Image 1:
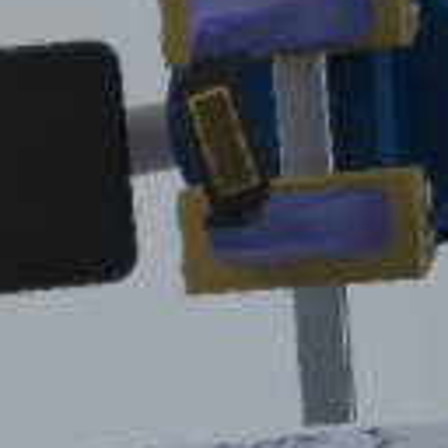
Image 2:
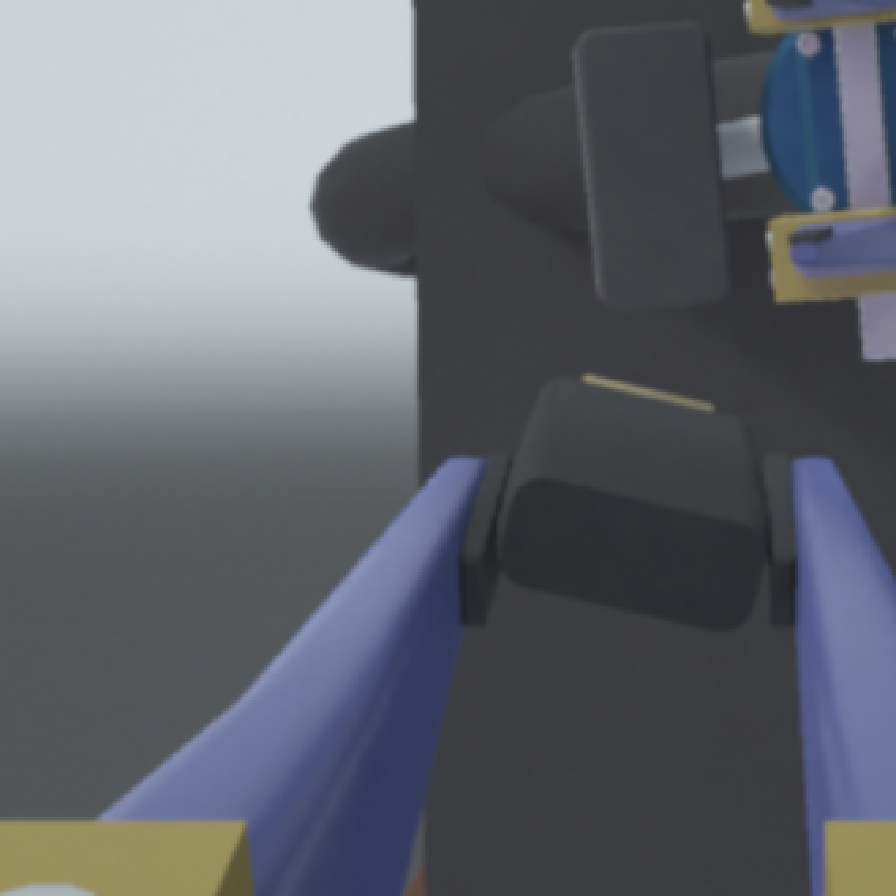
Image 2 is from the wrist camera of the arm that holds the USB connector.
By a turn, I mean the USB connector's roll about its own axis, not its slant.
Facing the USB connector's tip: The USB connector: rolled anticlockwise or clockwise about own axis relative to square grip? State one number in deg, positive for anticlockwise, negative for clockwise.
14

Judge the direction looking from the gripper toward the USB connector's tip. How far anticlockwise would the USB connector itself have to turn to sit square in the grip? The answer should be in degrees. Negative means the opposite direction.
14
